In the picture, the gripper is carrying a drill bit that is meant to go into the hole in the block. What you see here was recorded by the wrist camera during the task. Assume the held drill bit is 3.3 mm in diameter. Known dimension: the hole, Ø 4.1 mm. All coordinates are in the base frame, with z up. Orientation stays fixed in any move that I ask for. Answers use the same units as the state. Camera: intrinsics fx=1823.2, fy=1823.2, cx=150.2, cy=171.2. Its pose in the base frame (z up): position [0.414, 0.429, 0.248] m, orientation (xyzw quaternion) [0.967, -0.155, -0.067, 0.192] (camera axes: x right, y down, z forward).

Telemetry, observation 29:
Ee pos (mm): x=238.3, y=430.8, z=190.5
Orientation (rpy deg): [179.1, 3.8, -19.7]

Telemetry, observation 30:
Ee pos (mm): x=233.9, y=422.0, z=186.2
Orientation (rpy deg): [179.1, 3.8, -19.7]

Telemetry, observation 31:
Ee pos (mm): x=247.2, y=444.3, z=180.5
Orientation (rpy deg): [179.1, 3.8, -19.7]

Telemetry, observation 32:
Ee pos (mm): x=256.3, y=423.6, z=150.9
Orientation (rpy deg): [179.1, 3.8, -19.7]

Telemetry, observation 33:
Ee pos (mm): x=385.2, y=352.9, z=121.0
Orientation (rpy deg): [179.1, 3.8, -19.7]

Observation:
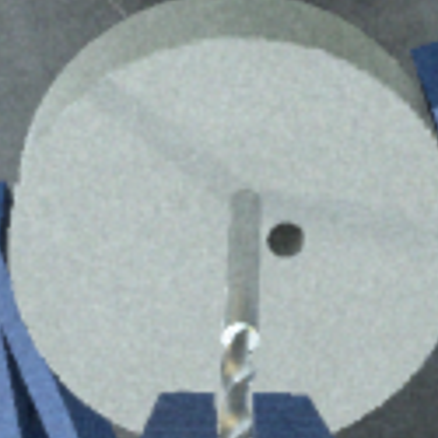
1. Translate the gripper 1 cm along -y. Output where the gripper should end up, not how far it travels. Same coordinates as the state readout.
x=385.2, y=342.9, z=121.0
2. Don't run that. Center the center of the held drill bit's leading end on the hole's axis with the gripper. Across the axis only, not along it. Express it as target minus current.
x=2.7, y=-5.8, z=-0.2
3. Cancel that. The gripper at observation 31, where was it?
x=247.2, y=444.3, z=180.5
